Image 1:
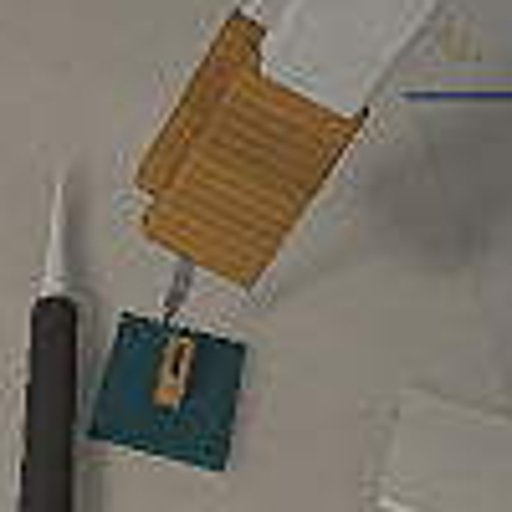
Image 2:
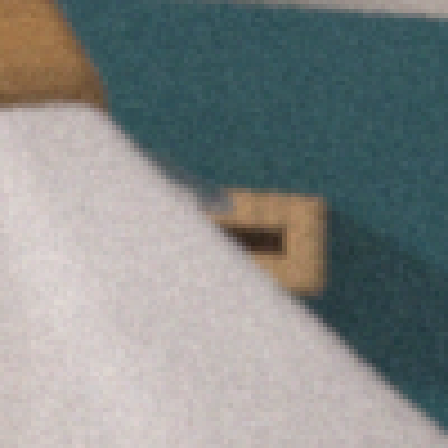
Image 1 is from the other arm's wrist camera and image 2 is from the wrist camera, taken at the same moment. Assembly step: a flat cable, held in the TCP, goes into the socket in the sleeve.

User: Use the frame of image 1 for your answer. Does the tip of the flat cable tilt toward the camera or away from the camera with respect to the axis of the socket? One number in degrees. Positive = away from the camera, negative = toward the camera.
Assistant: 21
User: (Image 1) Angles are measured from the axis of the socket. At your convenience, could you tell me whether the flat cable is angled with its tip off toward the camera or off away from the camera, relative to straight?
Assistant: Away
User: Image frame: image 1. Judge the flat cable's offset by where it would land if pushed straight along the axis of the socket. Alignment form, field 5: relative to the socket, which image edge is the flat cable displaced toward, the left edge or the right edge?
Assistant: Left edge
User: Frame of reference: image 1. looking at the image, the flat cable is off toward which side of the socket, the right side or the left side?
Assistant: the left side
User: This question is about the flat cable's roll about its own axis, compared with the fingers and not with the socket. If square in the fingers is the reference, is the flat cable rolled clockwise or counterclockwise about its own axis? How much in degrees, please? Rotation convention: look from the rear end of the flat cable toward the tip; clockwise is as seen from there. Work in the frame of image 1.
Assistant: Clockwise, 33 degrees
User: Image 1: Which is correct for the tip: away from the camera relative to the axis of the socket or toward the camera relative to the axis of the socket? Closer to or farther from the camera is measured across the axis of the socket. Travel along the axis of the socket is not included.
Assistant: Toward
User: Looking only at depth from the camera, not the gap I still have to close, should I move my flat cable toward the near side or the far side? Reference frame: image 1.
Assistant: Toward the far side.
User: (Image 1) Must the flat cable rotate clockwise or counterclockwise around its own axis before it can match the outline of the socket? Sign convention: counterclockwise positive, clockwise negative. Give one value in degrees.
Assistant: 22
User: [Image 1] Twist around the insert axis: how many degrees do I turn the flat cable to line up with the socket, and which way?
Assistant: 22°, counterclockwise
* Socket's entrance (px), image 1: [178, 357]
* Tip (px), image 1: [170, 316]
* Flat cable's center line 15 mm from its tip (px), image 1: [182, 274]
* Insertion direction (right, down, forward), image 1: [-0.09, 0.74, 0.66]
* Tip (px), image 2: [163, 166]
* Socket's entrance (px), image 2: [199, 236]
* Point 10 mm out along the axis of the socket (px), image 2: [181, 240]
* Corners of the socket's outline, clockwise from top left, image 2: [114, 215], [286, 231], [286, 257], [113, 241]
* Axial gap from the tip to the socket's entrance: 10.0 mm
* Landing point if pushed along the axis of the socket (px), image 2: [182, 167]
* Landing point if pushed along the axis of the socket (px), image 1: [159, 356]
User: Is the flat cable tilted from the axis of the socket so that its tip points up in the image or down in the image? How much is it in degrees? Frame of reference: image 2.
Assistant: Hard to tell from this view: somewhere between 19 degrees up and 15 degrees down. A closer look or another angle would help.
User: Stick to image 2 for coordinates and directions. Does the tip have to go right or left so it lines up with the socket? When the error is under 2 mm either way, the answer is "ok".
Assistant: ok
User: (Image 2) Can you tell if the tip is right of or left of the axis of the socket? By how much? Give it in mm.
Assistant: Left, 0.7 mm
